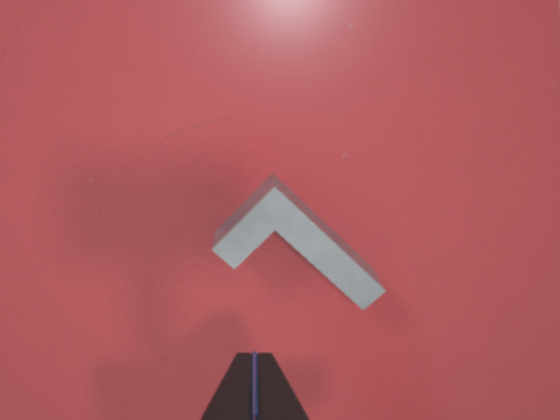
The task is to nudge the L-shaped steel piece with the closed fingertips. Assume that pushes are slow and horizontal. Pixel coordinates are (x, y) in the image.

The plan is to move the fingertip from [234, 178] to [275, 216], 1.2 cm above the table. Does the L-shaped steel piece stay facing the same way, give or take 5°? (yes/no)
yes
